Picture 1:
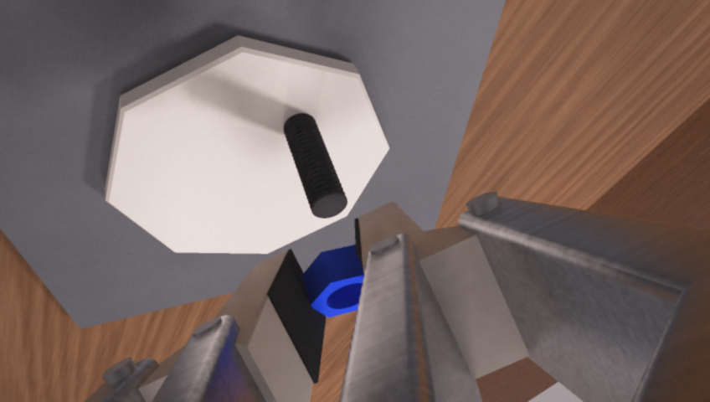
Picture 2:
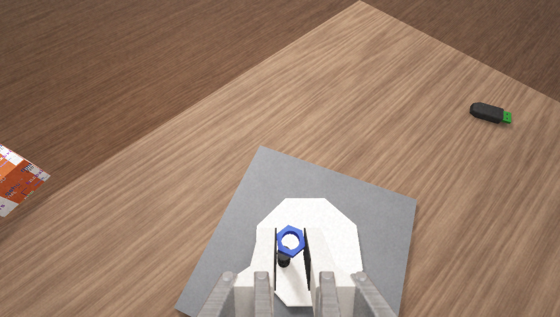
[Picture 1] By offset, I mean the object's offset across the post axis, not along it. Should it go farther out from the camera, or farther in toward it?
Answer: Farther in toward the camera, 4 mm.
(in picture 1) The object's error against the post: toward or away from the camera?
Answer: Away
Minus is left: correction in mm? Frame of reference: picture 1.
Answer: 3 mm
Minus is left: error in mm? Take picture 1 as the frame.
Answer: -3 mm
